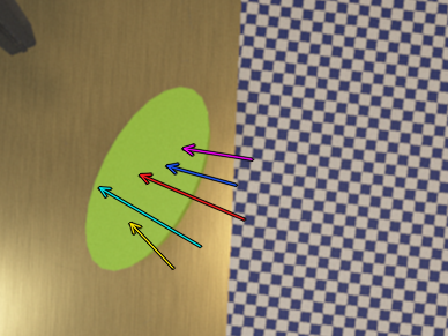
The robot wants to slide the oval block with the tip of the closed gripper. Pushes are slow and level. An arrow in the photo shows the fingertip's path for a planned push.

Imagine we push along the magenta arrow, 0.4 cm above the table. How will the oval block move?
It slides, and turns counterclockwise by about 20° (seen from above).
